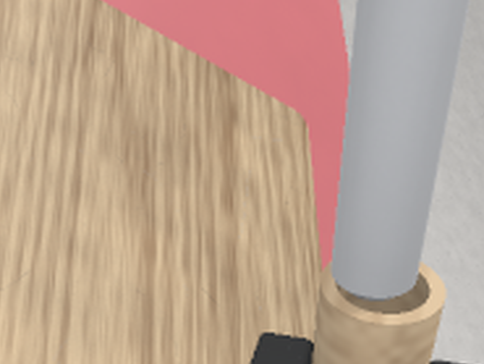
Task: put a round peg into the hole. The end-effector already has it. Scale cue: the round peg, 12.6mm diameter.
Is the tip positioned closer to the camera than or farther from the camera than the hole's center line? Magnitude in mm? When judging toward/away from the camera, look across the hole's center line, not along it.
0 mm

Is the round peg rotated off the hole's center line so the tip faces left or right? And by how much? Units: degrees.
right, 1 degree

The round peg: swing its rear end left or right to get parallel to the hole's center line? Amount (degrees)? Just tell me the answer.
right, 1 degree

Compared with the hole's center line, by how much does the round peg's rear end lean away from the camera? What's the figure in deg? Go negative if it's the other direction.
-1

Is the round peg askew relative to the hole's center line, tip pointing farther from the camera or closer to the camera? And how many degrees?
farther, 1 degree

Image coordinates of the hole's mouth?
[382, 285]

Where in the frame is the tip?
[372, 283]

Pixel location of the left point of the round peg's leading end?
[343, 279]

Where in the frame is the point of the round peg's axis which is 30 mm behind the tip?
[401, 78]

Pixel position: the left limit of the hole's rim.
[335, 278]

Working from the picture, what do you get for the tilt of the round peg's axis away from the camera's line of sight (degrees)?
55 degrees

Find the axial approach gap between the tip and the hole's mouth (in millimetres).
0 mm

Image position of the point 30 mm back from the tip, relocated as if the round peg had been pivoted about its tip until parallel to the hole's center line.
[404, 77]

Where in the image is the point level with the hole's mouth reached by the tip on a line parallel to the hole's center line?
[372, 284]
